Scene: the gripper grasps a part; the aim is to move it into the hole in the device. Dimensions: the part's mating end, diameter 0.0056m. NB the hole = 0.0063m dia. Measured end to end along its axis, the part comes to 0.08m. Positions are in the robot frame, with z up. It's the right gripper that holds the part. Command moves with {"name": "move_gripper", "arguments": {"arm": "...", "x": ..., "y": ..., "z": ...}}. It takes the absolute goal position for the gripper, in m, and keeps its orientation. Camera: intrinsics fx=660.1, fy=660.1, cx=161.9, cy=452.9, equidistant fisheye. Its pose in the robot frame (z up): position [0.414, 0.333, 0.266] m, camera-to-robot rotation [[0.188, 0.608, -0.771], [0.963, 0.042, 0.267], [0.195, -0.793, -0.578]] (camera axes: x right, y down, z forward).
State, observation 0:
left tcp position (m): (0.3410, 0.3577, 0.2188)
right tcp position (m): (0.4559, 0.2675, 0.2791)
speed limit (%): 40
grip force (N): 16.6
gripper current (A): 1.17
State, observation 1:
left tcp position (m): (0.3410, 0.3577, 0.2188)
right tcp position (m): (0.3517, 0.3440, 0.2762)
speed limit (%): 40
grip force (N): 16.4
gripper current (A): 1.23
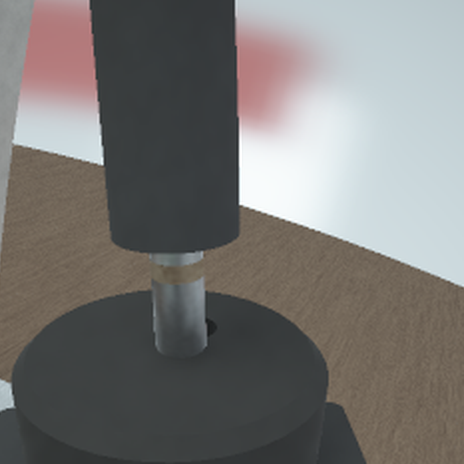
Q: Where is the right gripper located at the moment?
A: (0.3517, 0.3440, 0.2762)

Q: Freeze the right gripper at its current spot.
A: {"name": "move_gripper", "arguments": {"arm": "right", "x": 0.3517, "y": 0.3440, "z": 0.2762}}

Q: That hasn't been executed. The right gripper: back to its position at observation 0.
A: {"name": "move_gripper", "arguments": {"arm": "right", "x": 0.4559, "y": 0.2675, "z": 0.2791}}

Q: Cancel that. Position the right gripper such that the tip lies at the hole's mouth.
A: {"name": "move_gripper", "arguments": {"arm": "right", "x": 0.3468, "y": 0.3462, "z": 0.2764}}
